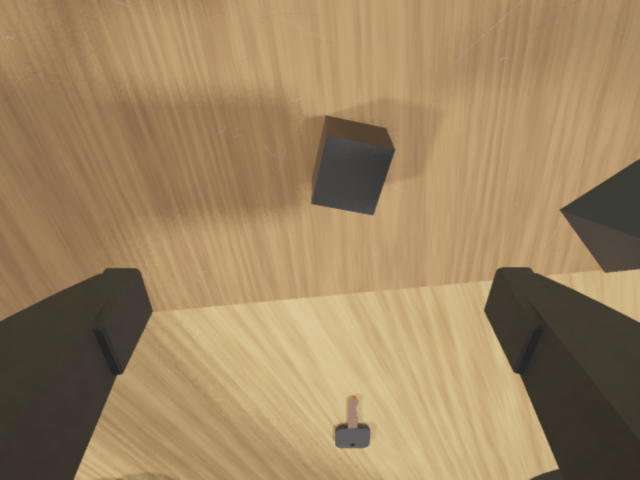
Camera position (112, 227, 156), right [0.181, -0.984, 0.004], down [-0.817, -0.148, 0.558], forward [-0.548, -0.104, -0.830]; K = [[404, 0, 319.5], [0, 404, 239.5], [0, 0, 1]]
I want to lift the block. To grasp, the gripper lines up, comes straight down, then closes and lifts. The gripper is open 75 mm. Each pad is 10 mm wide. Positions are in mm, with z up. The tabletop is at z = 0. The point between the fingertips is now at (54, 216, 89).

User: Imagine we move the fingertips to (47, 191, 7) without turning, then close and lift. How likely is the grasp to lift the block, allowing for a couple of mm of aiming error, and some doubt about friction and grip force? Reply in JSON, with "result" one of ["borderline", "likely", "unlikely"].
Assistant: {"result": "likely"}

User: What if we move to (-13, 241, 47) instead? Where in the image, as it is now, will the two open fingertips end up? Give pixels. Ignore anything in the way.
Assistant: (127, 338) and (319, 338)

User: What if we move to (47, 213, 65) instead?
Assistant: (190, 254) and (458, 253)

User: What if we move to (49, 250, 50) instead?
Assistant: (76, 204) and (328, 203)
